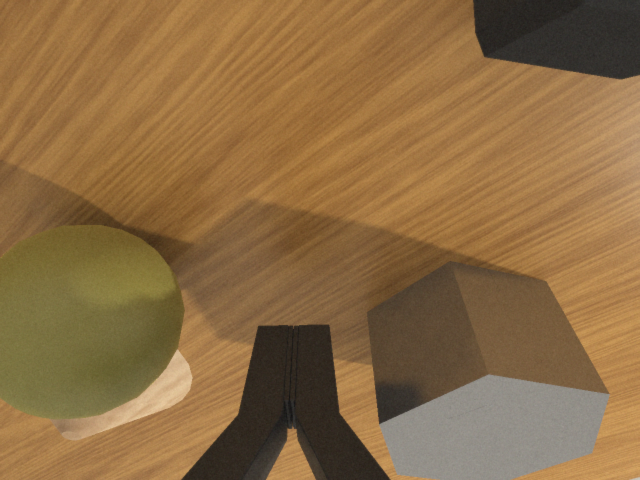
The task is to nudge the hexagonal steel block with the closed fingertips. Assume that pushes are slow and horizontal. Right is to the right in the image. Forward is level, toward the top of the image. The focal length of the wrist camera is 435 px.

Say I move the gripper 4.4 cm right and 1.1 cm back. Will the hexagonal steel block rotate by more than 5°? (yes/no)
no

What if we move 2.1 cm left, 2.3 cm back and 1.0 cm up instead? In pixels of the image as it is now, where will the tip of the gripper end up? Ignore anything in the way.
(230, 410)

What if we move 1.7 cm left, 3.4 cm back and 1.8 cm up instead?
(244, 452)

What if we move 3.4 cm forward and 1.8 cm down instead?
(293, 214)
